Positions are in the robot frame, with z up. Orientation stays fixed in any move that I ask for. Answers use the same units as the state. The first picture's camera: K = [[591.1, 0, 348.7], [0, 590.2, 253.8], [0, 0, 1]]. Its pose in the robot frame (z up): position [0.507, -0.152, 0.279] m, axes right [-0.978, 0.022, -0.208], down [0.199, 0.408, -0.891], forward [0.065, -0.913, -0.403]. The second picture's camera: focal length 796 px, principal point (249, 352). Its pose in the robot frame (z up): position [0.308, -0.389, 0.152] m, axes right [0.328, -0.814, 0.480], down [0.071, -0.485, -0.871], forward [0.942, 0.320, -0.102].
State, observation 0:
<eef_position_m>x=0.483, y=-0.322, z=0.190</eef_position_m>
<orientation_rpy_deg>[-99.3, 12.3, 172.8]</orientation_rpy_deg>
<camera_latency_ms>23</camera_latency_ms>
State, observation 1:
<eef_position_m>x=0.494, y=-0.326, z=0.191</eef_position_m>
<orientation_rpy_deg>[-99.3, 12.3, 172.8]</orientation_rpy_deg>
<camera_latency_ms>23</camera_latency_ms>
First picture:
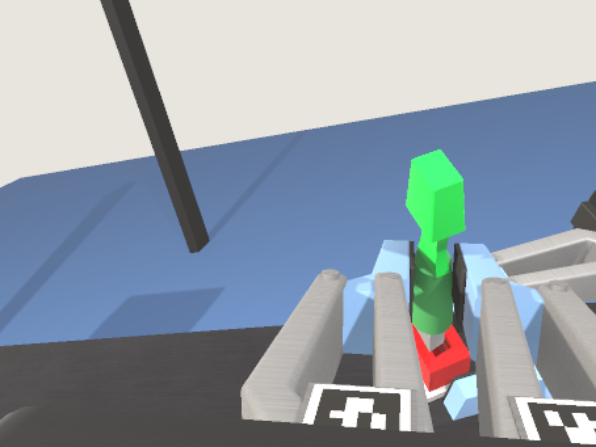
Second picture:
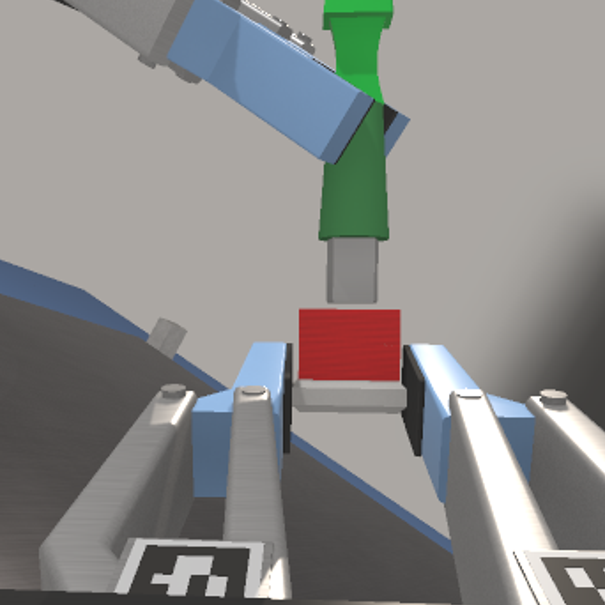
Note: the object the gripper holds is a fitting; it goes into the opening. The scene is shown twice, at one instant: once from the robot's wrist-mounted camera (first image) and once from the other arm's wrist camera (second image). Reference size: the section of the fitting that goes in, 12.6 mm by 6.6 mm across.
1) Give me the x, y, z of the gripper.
x=0.494, y=-0.326, z=0.191

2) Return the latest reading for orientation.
[-99.3, 12.3, 172.8]

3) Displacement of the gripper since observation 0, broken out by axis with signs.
x=0.011, y=-0.004, z=0.001

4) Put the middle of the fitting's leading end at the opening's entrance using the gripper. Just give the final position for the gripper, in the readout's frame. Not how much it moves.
x=0.492, y=-0.326, z=0.189
